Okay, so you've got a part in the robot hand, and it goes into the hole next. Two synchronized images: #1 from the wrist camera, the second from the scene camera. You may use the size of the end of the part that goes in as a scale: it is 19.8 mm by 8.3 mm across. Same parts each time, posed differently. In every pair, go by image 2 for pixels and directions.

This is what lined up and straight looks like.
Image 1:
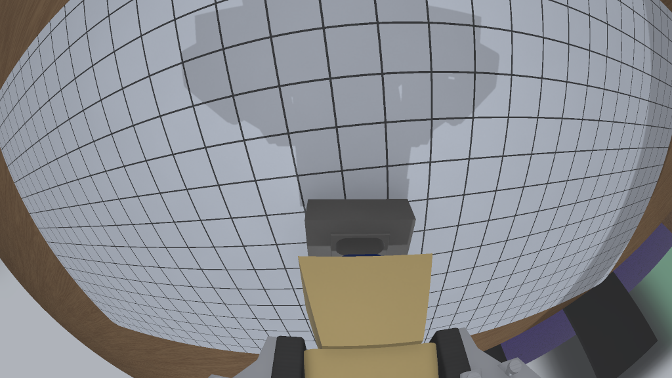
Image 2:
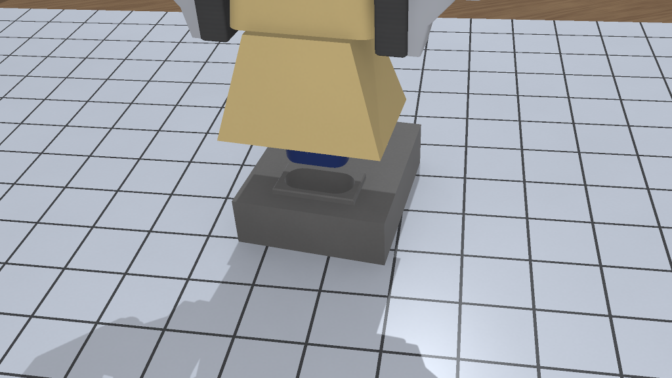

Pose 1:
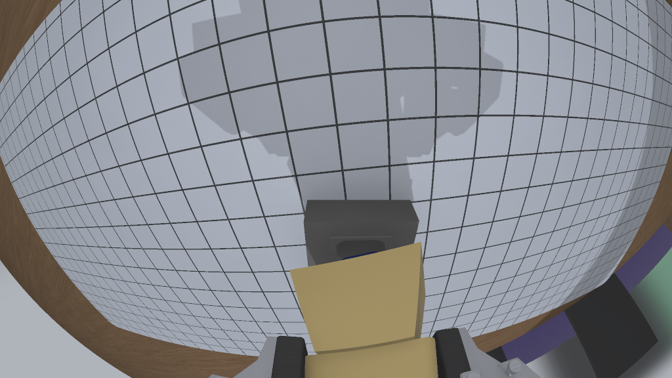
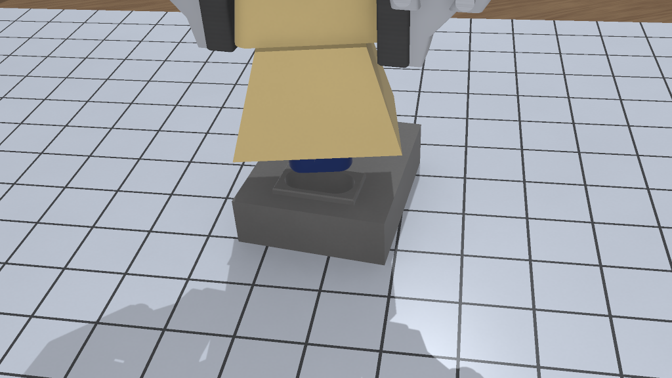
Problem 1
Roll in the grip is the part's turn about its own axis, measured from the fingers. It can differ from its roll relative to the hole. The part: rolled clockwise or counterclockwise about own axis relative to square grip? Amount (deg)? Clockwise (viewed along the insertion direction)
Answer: 16.6 degrees counterclockwise
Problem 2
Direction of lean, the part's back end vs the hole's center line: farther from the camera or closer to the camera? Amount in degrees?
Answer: 0.0 degrees
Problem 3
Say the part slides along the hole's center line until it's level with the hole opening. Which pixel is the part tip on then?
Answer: (321, 176)
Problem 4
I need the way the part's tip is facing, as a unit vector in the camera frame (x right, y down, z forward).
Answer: [0.05, 0.80, 0.60]
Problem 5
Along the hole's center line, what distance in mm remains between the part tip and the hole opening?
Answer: 4.5 mm

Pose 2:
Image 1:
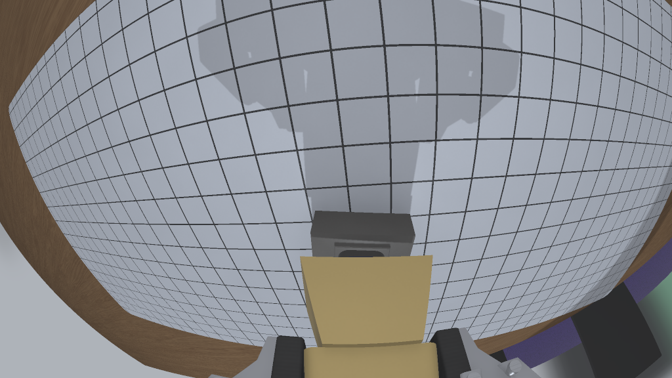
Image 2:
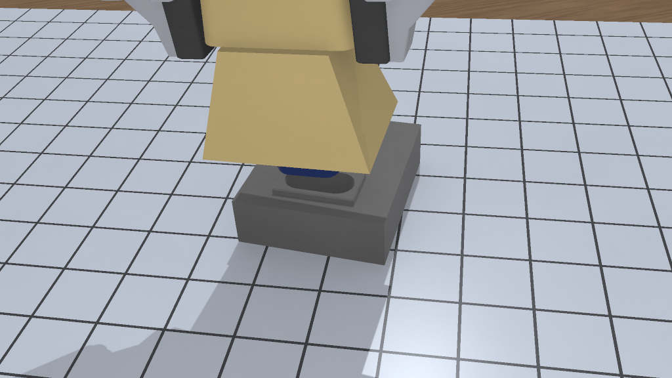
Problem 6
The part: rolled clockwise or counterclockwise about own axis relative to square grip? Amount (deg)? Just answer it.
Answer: 0.1 degrees clockwise
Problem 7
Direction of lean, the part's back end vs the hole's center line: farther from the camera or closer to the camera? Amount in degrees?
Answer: 2.6 degrees closer
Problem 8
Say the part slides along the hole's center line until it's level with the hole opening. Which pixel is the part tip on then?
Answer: (312, 195)
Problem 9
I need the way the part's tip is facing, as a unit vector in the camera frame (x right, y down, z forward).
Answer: [0.12, 0.76, 0.64]
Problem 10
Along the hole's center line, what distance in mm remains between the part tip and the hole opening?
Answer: 10.2 mm

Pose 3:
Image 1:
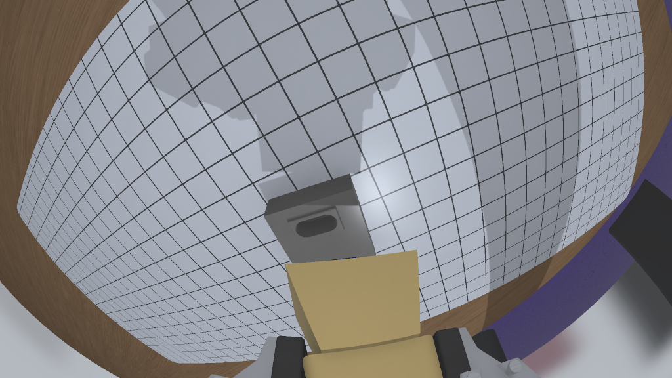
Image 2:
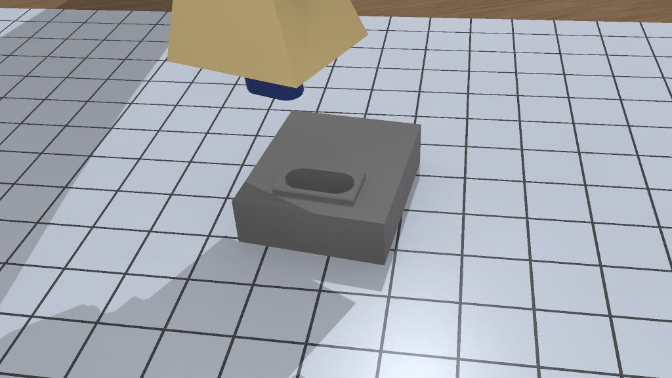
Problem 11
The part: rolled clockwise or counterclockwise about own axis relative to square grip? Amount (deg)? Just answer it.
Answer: 0.2 degrees counterclockwise
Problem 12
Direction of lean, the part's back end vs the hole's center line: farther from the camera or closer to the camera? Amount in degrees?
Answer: 1.8 degrees farther
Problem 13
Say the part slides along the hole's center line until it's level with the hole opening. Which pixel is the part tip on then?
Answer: (284, 169)
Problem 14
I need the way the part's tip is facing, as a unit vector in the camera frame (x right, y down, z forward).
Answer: [0.13, 0.81, 0.58]
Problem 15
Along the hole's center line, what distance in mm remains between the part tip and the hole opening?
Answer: 28.5 mm

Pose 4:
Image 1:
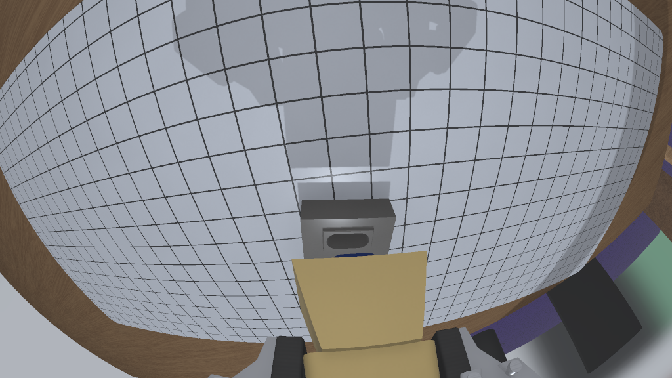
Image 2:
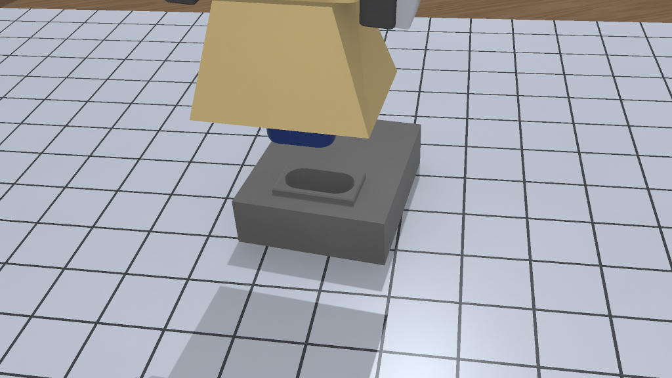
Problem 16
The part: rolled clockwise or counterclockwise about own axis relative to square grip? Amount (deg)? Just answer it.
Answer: 0.1 degrees clockwise
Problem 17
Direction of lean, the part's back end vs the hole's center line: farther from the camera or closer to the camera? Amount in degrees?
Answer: 1.2 degrees closer
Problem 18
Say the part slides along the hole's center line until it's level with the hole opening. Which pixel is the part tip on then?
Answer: (307, 203)
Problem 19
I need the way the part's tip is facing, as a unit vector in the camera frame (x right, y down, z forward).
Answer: [0.06, 0.78, 0.62]
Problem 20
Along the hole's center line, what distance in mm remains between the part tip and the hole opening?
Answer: 23.4 mm
